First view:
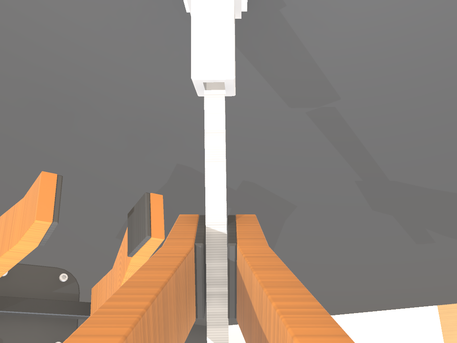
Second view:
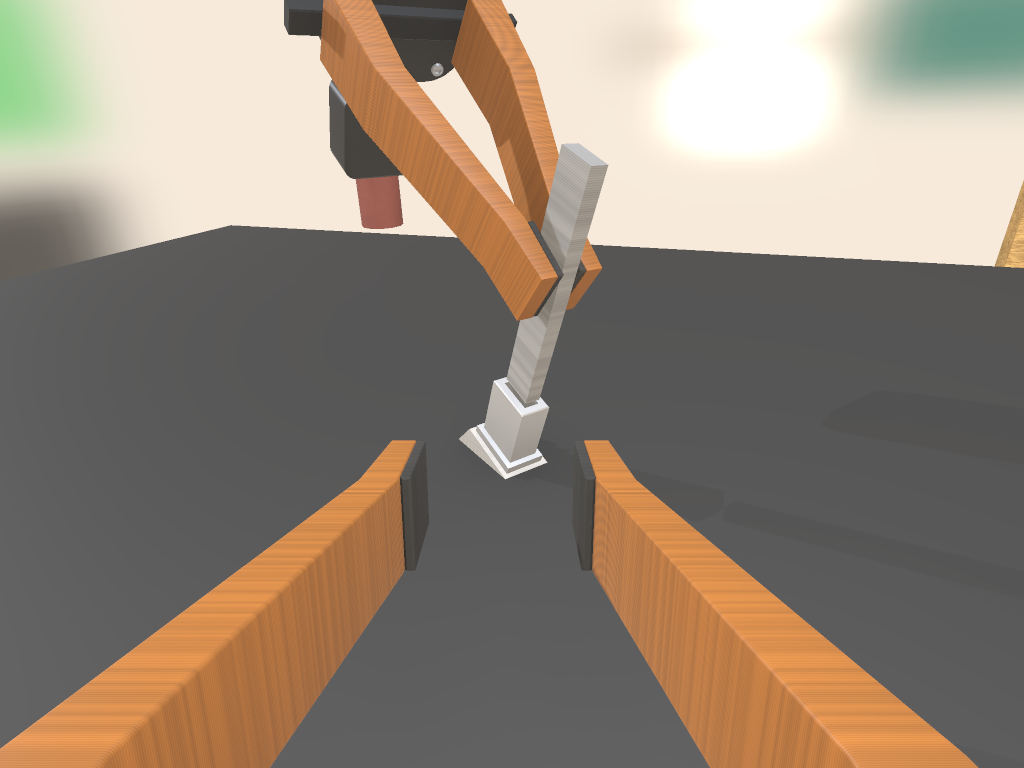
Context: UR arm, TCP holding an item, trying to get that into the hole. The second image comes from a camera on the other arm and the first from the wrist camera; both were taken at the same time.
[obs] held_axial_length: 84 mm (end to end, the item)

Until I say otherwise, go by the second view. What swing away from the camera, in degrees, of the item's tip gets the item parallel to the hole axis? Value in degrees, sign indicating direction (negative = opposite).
0
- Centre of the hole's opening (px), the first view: (214, 88)
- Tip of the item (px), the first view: (215, 95)
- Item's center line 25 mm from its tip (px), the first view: (216, 183)
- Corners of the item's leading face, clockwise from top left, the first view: (204, 90), (224, 89), (225, 101), (206, 101)
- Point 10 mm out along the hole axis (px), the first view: (215, 123)
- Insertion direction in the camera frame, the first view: [-0.01, -1.00, 0.08]
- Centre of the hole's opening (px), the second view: (521, 393)
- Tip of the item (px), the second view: (522, 389)
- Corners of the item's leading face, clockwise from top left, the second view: (506, 378), (519, 375), (539, 399), (525, 403)
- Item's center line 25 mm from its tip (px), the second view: (537, 333)
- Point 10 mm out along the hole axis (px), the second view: (526, 372)
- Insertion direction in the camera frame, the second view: [-0.17, 0.72, 0.67]
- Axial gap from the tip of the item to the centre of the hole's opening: 2 mm
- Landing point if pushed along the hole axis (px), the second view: (521, 393)
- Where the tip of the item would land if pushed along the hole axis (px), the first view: (215, 88)
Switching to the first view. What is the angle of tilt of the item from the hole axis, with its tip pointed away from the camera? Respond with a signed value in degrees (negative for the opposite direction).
0
